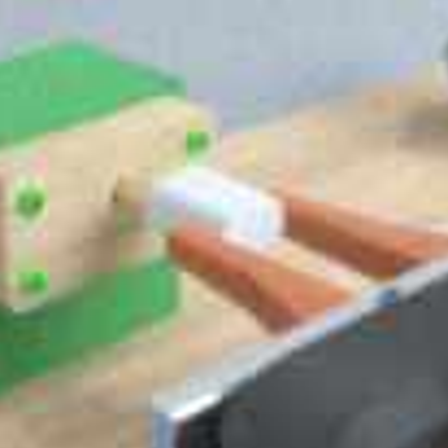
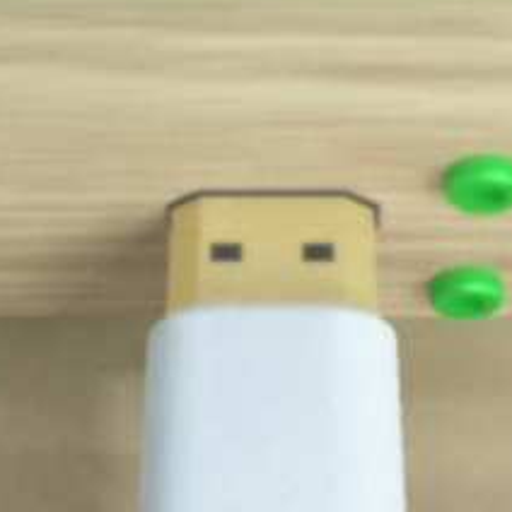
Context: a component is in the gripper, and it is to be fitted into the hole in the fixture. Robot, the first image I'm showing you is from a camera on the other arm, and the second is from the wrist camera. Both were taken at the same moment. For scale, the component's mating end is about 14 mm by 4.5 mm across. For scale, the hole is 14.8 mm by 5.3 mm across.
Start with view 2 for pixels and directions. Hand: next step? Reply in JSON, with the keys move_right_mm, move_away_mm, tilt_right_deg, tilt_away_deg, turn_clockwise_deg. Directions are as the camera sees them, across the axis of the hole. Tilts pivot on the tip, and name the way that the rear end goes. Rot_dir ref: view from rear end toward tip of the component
{"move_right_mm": 0.0, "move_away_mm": 0.2, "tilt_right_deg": 0, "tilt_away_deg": 0, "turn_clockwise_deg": 0}
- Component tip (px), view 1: [142, 182]
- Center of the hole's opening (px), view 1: [141, 183]
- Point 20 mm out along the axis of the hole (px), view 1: [214, 216]
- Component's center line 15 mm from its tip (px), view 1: [196, 207]
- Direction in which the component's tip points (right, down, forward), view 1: [-0.67, -0.43, 0.61]
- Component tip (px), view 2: [272, 209]
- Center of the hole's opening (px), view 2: [273, 209]
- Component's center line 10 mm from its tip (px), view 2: [272, 351]
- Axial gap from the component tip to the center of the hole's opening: 0.2 mm
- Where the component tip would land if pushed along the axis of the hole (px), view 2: [272, 207]
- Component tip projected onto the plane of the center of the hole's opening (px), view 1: [141, 182]
